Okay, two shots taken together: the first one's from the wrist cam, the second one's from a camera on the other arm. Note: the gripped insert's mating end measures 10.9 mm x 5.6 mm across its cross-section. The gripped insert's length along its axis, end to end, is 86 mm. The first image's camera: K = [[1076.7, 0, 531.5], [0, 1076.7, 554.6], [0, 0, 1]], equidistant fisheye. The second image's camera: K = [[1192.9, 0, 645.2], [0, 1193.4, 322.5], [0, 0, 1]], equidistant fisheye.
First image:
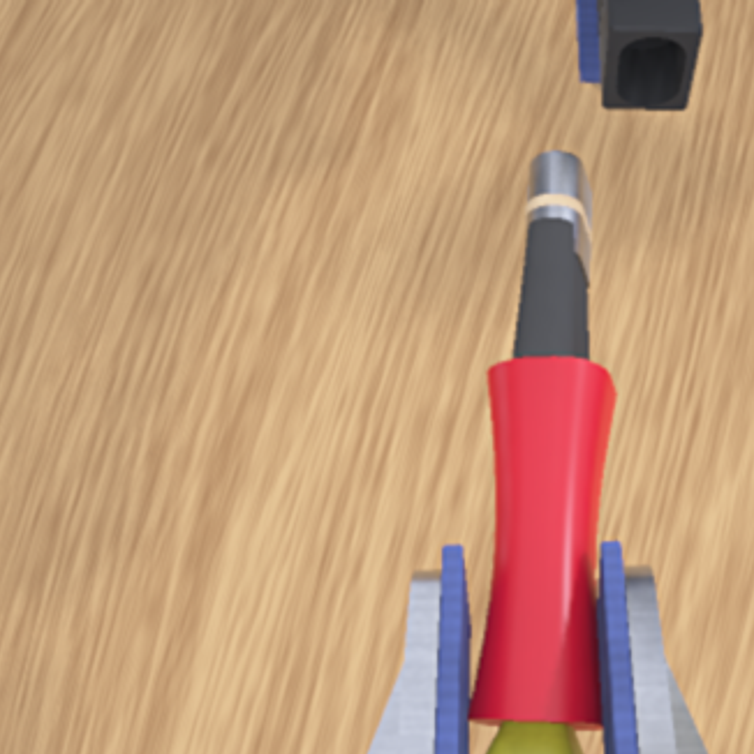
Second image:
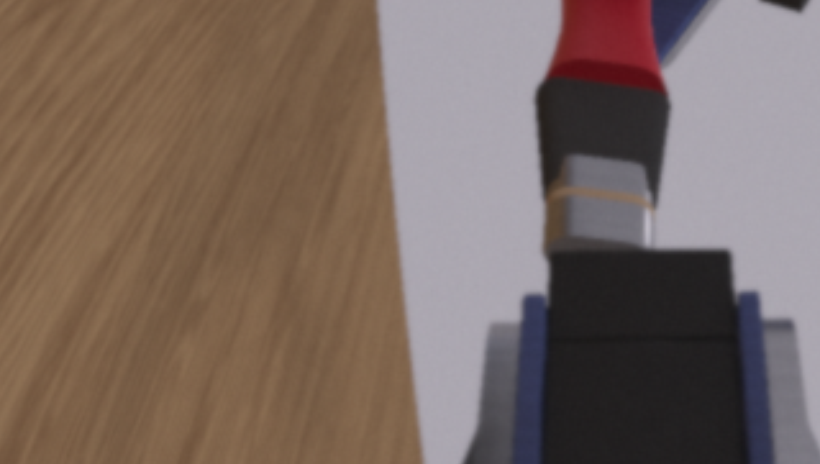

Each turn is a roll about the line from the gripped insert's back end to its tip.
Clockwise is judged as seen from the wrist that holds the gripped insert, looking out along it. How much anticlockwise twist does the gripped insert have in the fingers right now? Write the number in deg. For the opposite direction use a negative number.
11

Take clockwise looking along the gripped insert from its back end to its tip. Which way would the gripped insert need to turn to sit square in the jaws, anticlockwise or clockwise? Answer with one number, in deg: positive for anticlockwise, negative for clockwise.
-11

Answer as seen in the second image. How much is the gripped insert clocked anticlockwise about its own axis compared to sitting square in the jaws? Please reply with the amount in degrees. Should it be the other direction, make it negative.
-11

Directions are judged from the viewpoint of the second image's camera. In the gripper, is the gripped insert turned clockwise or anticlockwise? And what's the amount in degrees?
11° clockwise
